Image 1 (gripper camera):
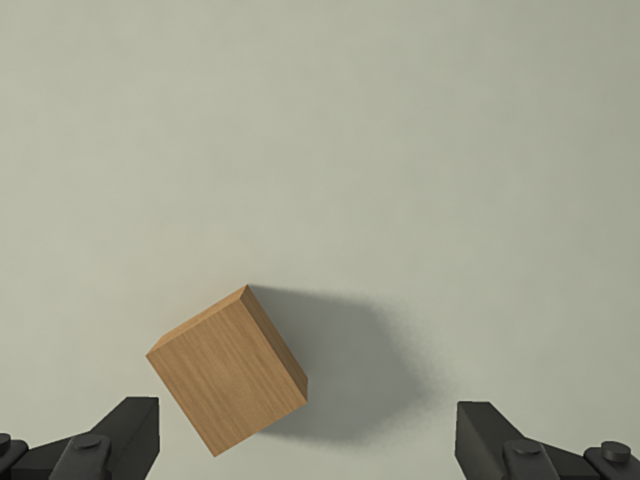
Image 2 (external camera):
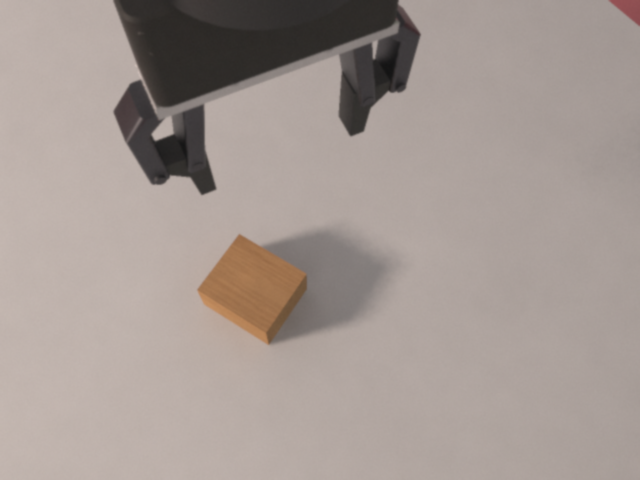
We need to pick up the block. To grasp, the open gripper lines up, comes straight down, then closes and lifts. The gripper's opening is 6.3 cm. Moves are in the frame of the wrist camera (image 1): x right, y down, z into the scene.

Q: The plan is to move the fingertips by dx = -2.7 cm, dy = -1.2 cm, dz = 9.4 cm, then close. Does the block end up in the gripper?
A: No
